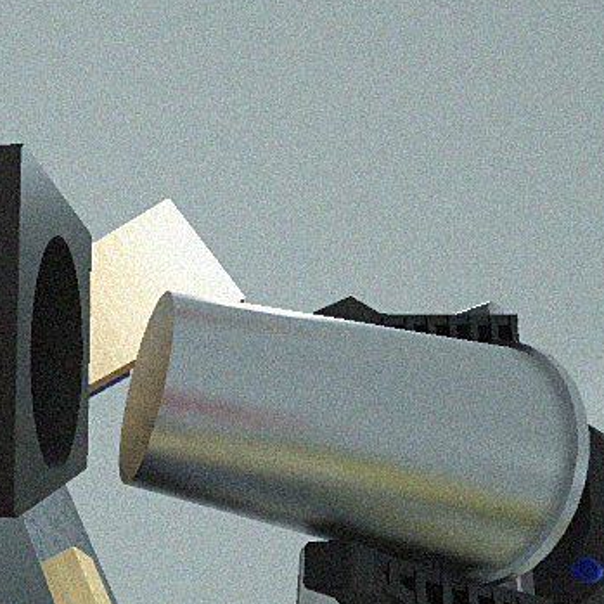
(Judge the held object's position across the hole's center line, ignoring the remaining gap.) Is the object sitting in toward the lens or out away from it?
out
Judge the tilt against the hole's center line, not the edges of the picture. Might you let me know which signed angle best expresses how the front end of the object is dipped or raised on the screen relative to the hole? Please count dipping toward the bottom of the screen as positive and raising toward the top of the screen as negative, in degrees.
-12°
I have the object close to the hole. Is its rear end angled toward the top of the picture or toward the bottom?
Bottom
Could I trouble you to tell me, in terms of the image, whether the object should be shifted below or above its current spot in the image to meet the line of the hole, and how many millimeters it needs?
Above, 6 mm
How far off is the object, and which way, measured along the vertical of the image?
6 mm toward the bottom
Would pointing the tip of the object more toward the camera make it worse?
Yes
